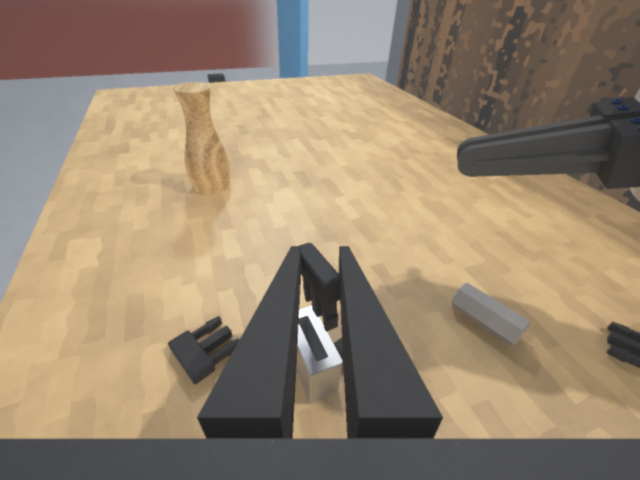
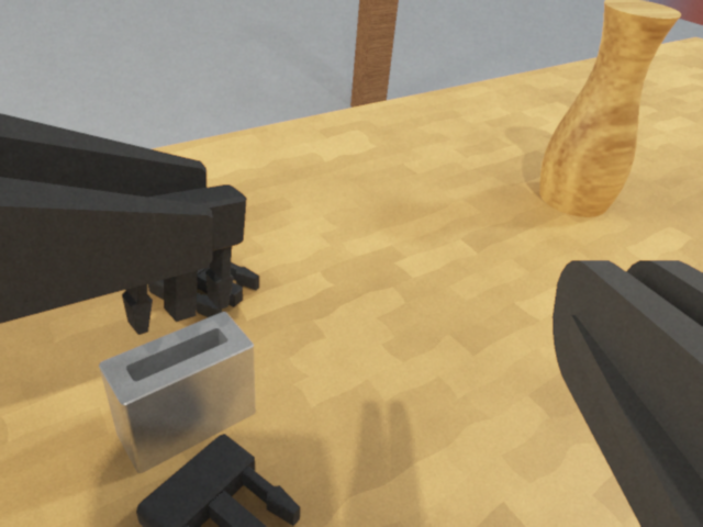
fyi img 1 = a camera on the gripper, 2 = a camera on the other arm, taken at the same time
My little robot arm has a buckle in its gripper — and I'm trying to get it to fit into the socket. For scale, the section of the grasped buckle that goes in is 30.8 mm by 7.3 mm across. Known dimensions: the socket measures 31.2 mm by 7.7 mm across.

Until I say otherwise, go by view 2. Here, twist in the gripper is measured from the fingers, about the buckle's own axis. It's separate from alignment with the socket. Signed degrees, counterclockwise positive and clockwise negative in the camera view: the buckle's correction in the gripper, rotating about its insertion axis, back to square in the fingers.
-26°
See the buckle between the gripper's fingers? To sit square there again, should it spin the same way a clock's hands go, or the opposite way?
It should spin the same way as a clock's hands, by 26°.
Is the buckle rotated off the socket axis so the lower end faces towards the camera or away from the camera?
Towards
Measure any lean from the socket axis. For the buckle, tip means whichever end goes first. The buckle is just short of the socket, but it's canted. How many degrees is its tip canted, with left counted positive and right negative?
+7°
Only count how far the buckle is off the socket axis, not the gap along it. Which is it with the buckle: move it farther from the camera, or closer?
Move it farther from the camera, 4.5 mm.
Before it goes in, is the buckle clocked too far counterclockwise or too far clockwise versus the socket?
counterclockwise
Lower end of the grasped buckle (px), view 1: (320, 312)
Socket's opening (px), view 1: (311, 336)
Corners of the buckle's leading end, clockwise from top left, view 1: (304, 299), (315, 294), (338, 326), (326, 332)
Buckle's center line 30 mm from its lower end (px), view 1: (317, 269)
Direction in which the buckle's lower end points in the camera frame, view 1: [0.06, 0.83, 0.55]
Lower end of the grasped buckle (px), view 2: (179, 313)
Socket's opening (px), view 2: (178, 353)
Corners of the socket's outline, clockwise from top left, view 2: (124, 366), (217, 327), (229, 341), (134, 382)
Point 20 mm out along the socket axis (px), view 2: (171, 305)
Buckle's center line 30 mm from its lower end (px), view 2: (181, 220)
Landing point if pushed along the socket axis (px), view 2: (186, 362)
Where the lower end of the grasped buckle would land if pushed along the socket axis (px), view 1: (319, 333)
